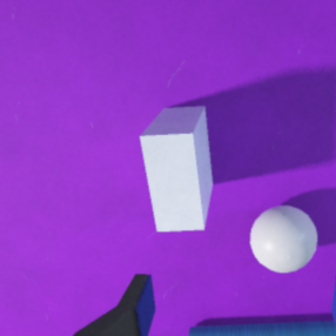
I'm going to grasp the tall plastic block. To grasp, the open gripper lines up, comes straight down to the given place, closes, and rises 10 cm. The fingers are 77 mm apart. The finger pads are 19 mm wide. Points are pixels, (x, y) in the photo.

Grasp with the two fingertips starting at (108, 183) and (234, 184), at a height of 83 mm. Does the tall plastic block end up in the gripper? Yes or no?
No
